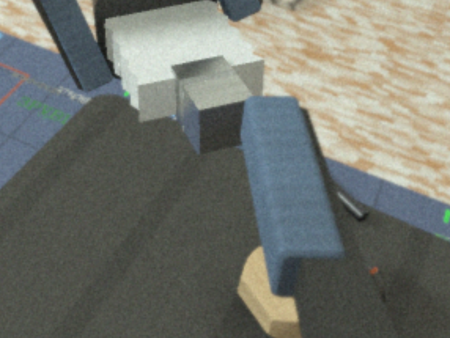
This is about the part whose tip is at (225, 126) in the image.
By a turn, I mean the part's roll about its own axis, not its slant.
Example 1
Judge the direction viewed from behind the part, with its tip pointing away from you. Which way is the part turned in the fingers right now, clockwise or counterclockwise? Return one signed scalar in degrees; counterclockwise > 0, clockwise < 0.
17

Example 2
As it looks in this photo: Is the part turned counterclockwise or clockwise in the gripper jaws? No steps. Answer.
Clockwise

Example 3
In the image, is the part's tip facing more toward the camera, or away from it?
Toward

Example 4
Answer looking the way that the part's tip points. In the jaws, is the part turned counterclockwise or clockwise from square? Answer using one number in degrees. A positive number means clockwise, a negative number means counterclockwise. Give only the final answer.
-17

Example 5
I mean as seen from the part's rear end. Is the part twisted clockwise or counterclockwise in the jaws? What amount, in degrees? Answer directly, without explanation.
Counterclockwise, 17°
